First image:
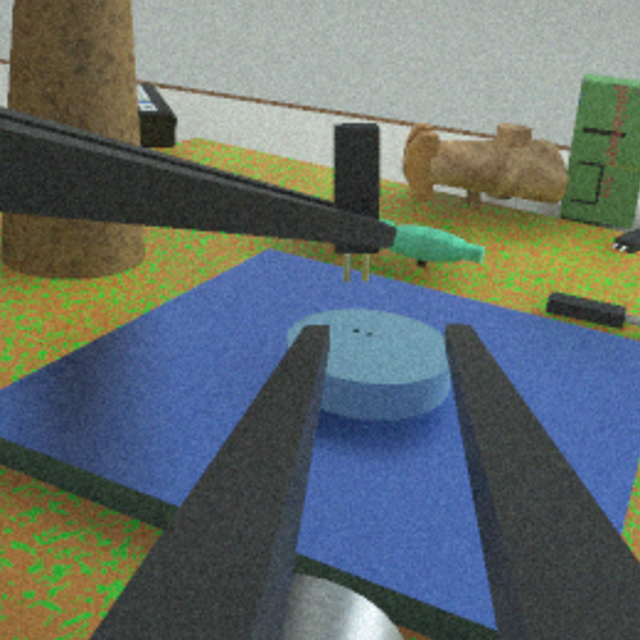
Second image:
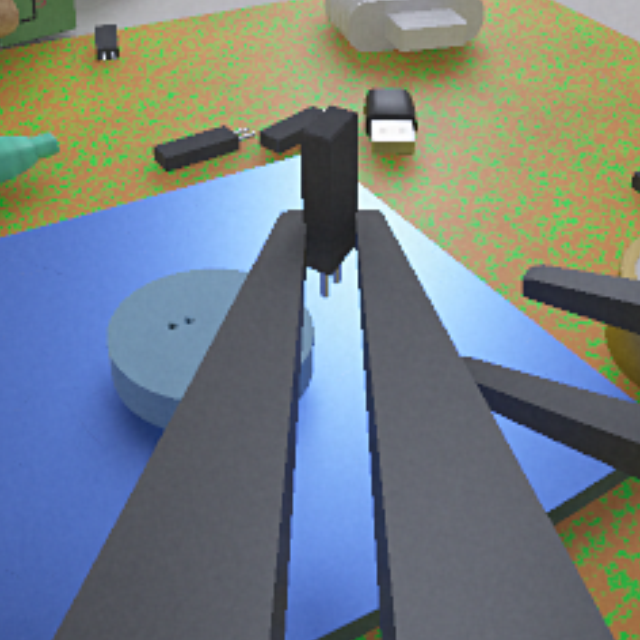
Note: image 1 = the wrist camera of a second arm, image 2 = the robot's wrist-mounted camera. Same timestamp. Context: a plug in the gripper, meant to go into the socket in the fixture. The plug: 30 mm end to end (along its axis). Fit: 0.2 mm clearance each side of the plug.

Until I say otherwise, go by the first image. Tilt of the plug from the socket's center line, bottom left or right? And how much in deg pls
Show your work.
Bottom at (356, 280)
20 mm back along its center line: (356, 177)
If it were straight, that would be at (366, 177)
The difference has a component of 10.4 px left
At about 5.55 px/mm, that's 10.4 / 5.55 = 1.9 mm
Its tail end leans asin(1.9 / 20) = 5° that way, so its bottom points right
Final answer: 5 deg right

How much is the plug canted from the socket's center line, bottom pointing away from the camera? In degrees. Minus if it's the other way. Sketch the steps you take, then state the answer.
Bottom at (356, 280)
20 mm back along its center line: (356, 177)
If it were straight, that would be at (366, 177)
The difference has a component of 0.7 px toward the camera
At about 1.38 px/mm, that's 0.7 / 1.38 = 0.5 mm
Its tail end leans asin(0.5 / 20) = 1° that way, so its bottom points away from the camera
Final answer: +1

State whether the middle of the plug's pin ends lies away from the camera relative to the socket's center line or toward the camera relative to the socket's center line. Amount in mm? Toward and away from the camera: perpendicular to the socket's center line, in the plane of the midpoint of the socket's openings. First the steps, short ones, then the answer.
The first image: bottom at (356, 280), socket at (361, 332)
The second image: bottom at (330, 287), socket at (180, 323)
Let g be the gap along the axis, d the offset away from the first image's camera, and s the offset to the right in the first image
s ≈ -2.3 mm
In the first image it looks 9.4 mm out along the axis: 0.91 g + 0.42 d = 9.4
In the second image it looks 22.8 mm across the axis (right is positive): -0.69 d + 0.72 s = 22.8
Solving: g = 26.7 mm, d = -35.4 mm
Final answer: 35.4 mm toward
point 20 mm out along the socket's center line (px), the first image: (370, 252)
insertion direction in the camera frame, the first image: [-0.10, 0.95, 0.30]
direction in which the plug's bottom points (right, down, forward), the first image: [-0.01, 0.95, 0.32]
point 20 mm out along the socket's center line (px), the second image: (173, 235)
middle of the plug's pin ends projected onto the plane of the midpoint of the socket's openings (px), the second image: (326, 413)
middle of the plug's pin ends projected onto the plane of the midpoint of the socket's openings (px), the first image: (343, 406)

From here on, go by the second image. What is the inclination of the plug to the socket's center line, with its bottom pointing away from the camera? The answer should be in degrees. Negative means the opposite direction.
+5
